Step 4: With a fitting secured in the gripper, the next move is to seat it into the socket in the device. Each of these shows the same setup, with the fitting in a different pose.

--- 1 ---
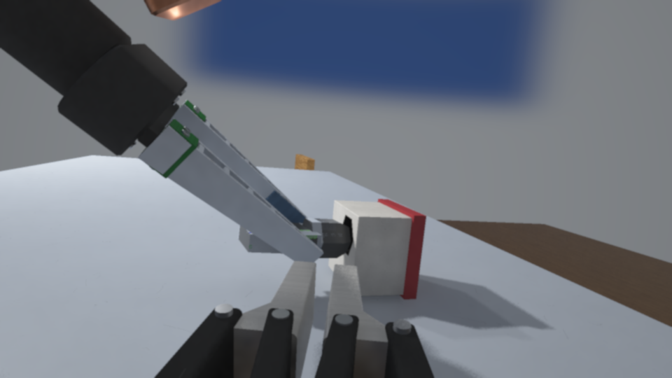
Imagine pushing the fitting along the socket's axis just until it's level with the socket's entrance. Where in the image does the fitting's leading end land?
[346, 238]

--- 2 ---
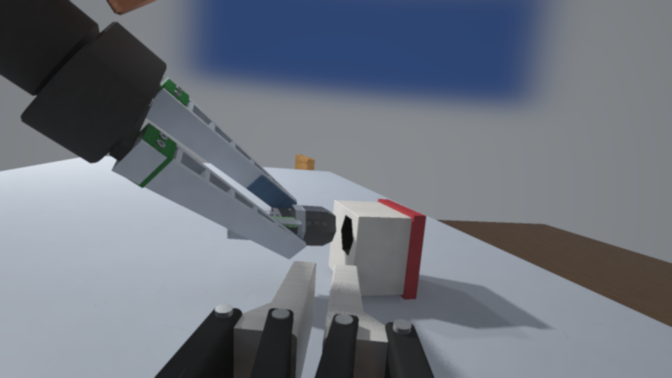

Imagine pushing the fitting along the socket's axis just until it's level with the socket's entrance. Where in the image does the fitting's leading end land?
[347, 226]

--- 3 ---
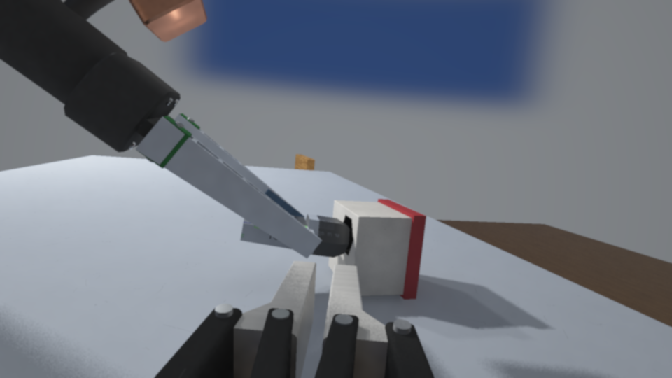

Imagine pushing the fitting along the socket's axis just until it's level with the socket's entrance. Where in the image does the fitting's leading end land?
[347, 239]
